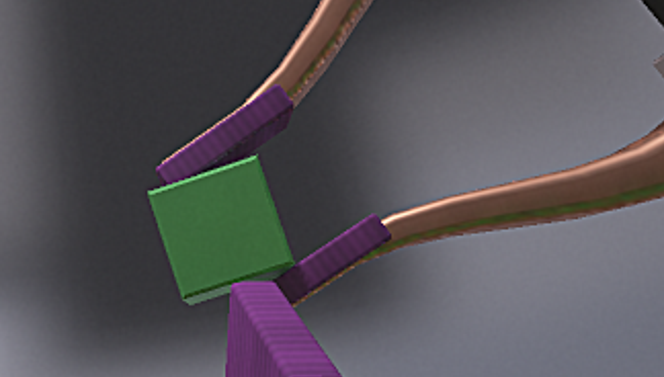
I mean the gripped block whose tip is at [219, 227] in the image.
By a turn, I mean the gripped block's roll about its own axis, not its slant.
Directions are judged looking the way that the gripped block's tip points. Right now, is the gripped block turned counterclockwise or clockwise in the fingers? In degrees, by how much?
Counterclockwise, 16 degrees
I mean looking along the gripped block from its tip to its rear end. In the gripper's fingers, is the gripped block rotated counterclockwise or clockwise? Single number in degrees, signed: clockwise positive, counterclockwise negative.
+16
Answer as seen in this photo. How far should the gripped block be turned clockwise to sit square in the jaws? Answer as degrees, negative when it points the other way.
-16
